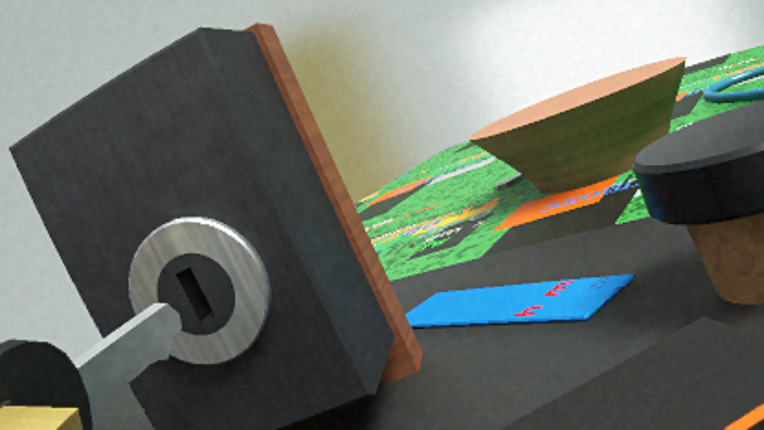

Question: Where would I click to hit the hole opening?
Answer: (195, 294)
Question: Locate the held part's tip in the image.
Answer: (174, 321)
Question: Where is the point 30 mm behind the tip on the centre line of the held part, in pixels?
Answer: (66, 405)
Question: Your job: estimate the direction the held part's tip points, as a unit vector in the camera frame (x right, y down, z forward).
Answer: [0.17, -0.40, 0.90]
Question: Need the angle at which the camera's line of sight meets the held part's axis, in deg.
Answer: 40°
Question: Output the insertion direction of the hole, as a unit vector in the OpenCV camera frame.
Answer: [0.01, -0.36, 0.93]
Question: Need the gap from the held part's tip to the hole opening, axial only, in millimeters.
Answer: 4.7 mm
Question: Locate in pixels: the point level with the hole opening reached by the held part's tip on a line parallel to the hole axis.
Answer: (185, 311)
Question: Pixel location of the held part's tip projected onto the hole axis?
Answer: (185, 303)
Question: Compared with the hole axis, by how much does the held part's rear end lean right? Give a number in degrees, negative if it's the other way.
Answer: -9
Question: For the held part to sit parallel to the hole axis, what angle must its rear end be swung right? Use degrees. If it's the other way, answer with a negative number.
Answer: +9
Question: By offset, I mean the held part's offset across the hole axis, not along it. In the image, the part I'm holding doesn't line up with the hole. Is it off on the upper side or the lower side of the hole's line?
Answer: lower
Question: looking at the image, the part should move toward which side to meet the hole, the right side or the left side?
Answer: the right side
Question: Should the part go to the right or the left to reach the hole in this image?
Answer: The right
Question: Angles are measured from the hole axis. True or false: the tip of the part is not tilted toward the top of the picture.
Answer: False
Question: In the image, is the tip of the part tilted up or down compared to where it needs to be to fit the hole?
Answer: up
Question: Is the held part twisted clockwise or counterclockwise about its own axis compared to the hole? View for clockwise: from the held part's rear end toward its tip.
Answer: Clockwise
